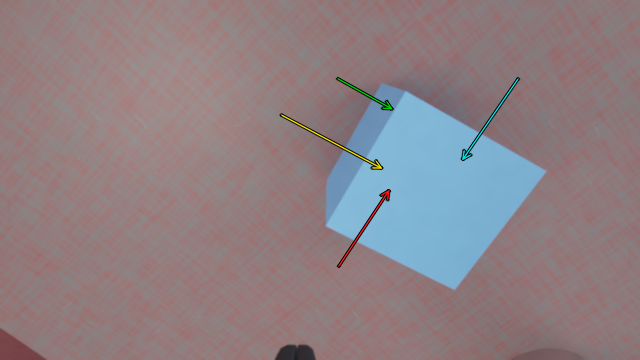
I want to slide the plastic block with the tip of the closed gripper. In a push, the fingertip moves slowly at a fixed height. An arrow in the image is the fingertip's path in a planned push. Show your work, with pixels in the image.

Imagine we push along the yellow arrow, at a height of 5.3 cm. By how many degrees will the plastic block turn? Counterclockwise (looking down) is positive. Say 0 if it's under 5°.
Center of mass: [414, 176]
Path: [281, 115] to [381, 168]
The line of the push goes through the center of mass.
That leaves almost no lever to turn it.
Answer: 0
